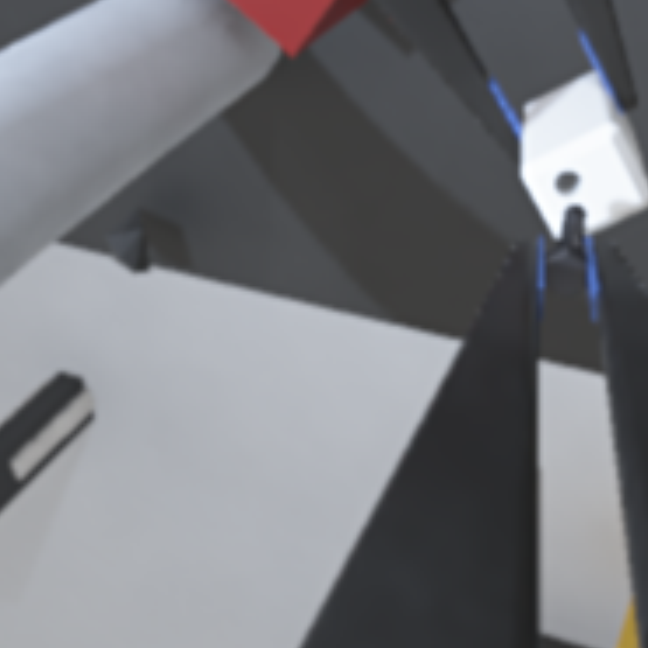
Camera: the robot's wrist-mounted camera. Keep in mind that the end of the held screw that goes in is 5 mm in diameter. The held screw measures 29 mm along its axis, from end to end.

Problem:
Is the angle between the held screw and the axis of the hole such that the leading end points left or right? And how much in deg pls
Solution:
right, 5°

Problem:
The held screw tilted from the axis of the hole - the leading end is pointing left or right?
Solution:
right

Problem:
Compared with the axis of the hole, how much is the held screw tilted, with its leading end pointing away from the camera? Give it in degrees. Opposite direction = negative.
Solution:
+1

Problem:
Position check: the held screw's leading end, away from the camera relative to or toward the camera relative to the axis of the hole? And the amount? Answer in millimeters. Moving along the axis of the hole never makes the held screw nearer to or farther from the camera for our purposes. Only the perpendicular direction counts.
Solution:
away, 3.3 mm

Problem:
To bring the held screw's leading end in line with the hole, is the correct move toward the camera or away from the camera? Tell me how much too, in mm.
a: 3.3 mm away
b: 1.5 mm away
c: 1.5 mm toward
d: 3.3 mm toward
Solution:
d
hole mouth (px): (568, 184)
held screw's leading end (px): (575, 213)
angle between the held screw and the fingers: 5°
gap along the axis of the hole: 7.9 mm
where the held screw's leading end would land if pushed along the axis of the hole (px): (573, 199)
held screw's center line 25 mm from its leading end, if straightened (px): (580, 266)
